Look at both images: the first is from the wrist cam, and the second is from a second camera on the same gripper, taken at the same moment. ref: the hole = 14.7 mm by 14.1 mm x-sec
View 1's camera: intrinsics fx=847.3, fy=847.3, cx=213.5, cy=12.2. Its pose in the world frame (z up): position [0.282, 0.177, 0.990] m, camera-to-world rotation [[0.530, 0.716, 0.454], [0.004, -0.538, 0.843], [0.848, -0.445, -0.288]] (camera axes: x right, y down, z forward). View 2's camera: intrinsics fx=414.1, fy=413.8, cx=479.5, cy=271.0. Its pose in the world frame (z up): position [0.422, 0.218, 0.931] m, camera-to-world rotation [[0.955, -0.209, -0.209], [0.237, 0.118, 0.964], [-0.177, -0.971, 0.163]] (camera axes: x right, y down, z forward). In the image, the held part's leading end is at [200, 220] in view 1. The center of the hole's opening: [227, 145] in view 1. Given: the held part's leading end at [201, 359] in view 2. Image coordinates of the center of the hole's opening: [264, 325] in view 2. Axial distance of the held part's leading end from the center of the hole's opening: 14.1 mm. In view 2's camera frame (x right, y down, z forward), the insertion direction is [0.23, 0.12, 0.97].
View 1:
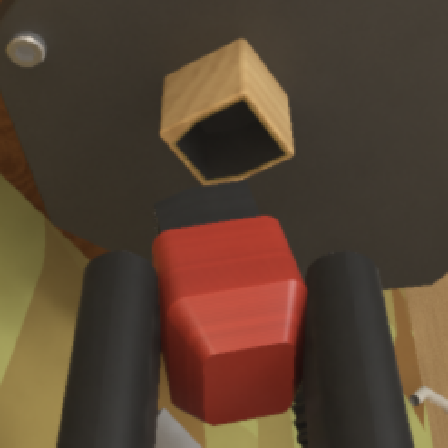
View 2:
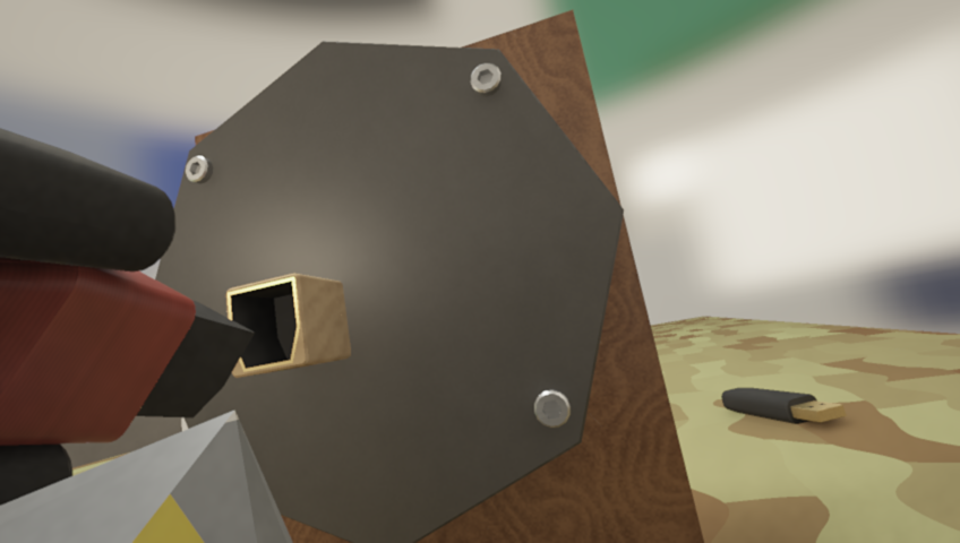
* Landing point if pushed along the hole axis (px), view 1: [202, 158]
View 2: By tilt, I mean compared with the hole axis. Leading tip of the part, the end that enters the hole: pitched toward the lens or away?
Toward the lens
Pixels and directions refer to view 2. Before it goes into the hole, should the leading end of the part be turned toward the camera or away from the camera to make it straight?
away
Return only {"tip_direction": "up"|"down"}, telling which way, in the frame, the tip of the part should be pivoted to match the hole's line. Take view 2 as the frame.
{"tip_direction": "up"}
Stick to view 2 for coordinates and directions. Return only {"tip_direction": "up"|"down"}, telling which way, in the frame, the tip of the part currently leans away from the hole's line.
{"tip_direction": "down"}
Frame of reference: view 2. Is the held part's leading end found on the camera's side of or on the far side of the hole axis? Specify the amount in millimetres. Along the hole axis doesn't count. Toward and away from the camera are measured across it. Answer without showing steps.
Camera's side, 1 mm
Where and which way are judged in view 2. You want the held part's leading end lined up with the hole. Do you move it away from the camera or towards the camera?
Away
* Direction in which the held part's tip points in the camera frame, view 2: [0.26, 0.35, 0.90]
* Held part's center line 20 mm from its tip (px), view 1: [228, 316]
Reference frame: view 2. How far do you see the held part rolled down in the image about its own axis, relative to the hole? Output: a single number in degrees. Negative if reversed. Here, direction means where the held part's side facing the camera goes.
32
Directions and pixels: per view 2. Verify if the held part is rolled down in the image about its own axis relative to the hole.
Yes
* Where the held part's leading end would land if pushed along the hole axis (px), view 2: [267, 353]
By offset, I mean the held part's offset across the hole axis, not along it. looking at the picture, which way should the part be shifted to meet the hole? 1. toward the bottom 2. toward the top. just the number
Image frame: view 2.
2
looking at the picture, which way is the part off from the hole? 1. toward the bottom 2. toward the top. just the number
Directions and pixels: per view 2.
1
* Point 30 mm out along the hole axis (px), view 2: [79, 327]
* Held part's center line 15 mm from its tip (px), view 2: [94, 340]
